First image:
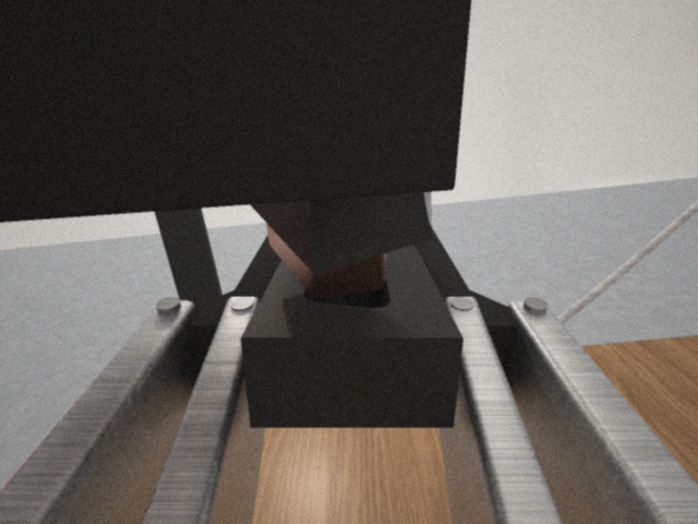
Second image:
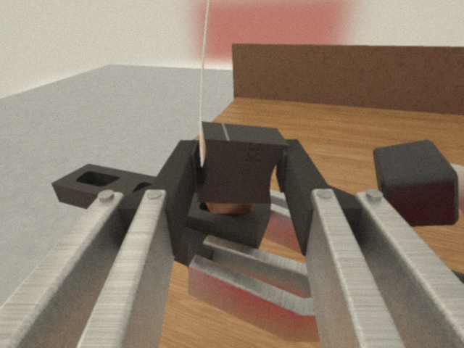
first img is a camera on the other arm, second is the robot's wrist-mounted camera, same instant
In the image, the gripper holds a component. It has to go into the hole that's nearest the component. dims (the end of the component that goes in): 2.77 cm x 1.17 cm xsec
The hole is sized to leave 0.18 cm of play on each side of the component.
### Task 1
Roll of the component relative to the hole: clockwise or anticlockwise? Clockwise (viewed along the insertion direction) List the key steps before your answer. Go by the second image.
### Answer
Across its tip, its midline runs from [206, 206] to [251, 207]
Matched to the hole, that would run from [208, 198] to [250, 214]
So it's rolled about 30° anticlockwise
So: Anticlockwise

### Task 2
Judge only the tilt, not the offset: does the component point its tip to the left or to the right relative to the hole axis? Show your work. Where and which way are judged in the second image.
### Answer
Tip at [229, 206]
30 mm back along its center line: [238, 160]
If it were straight, that would be at [227, 157]
The difference has a component of 10.6 px to the right
At about 2.02 px/mm, that's 10.6 / 2.02 = 5.2 mm
Its rear end leans asin(5.2 / 30) = 10° that way, so its tip points to the left
So: Left

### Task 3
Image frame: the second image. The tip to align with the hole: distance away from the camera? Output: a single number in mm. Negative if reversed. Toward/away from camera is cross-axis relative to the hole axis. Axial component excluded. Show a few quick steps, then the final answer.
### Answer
The second image: tip at [229, 206], hole at [223, 206]
The first image: tip at [318, 261], hole at [347, 273]
Let g be the gap along the axis, d the offset away from the second image's camera, and s the offset to the right in the second image
s ≈ 3.4 mm
In the second image it looks -0.5 mm out along the axis: 0.8 g + 0.59 d - 0.01 s = -0.5
In the first image it looks -5.3 mm across the axis (right is positive): 0.93 d + 0.38 s = -5.3
Solving: g = 4.6 mm, d = -7.1 mm
So: +7.1

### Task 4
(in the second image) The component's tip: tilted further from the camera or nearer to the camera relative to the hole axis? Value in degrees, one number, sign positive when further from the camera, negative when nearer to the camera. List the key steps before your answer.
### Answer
If it were straight, the component would be seen about 53° from end-on
It's seen about 50° from end-on
Its rear end leans 53 - 50 = 3° nearer to the camera, so its tip points further from the camera
So: +3

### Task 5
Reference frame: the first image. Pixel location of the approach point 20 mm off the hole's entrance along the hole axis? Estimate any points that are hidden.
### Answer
[346, 172]

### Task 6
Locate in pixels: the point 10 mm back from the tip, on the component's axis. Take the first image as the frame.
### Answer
[315, 210]

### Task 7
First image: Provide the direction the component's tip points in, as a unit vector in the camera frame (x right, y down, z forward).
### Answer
[-0.01, 0.86, 0.50]

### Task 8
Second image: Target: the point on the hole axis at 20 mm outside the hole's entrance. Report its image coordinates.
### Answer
[222, 176]

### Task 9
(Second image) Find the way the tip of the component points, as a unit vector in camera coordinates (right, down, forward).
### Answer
[-0.16, 0.83, 0.53]

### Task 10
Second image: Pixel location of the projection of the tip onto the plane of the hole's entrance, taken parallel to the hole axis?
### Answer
[229, 213]

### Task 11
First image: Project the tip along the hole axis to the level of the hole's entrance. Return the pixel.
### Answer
[318, 284]

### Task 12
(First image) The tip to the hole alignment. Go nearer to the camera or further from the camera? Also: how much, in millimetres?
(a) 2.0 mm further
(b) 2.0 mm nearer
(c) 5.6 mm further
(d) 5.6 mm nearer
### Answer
c

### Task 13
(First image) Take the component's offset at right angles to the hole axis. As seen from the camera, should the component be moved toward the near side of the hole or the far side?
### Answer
far
